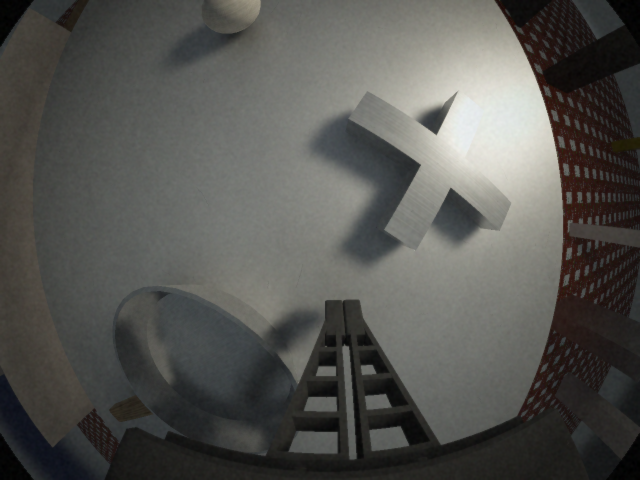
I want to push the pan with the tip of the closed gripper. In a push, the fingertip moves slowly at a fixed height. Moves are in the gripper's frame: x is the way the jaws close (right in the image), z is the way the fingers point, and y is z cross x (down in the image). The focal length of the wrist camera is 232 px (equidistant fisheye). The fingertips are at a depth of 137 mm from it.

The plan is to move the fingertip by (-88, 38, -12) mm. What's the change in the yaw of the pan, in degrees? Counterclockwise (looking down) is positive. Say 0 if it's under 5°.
8

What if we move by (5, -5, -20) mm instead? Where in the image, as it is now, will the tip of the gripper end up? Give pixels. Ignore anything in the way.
(354, 323)
